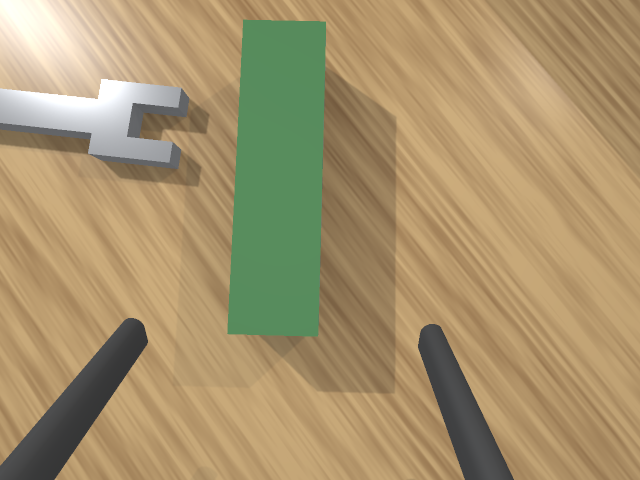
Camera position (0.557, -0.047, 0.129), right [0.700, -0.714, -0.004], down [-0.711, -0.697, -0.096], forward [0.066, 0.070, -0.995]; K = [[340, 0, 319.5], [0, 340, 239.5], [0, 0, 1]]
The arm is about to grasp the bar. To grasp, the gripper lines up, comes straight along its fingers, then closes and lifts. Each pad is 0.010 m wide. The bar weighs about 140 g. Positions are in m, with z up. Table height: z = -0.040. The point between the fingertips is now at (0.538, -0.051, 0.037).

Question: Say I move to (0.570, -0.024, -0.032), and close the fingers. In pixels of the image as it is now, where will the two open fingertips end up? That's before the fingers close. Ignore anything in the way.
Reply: (231, 219) and (381, 221)

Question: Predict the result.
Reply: It's held firmly, and lifts cleanly.

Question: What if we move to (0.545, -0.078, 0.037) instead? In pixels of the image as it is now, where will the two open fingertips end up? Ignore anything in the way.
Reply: (238, 388) and (514, 394)

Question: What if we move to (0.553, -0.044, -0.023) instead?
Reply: (230, 272) and (391, 275)
